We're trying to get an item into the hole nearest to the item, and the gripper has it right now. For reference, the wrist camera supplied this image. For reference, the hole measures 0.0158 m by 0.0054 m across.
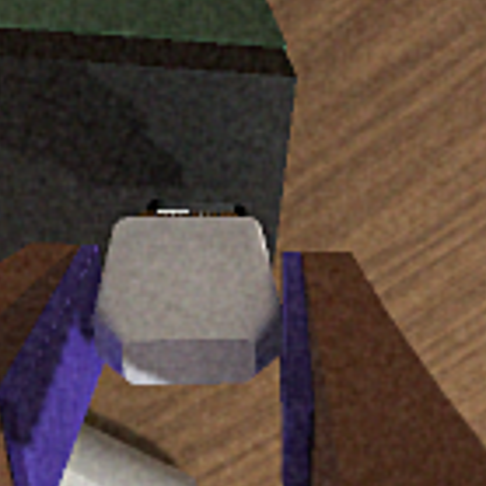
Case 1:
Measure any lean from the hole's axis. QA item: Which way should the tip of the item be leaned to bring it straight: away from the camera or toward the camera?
The tip should be leaned 7° toward the camera.
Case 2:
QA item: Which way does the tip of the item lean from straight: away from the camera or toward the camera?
The tip leans 7° away from the camera.
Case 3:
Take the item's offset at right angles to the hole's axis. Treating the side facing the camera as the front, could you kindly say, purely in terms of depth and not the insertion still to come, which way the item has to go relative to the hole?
Toward the back
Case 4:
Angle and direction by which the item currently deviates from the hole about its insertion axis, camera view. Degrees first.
4° counterclockwise
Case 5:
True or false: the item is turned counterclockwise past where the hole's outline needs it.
True
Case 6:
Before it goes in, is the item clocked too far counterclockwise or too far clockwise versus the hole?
counterclockwise
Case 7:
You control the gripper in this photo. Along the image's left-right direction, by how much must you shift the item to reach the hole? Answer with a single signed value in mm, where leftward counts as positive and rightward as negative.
-1 mm
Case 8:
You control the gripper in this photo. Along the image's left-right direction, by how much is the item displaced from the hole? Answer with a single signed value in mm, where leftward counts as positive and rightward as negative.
+1 mm
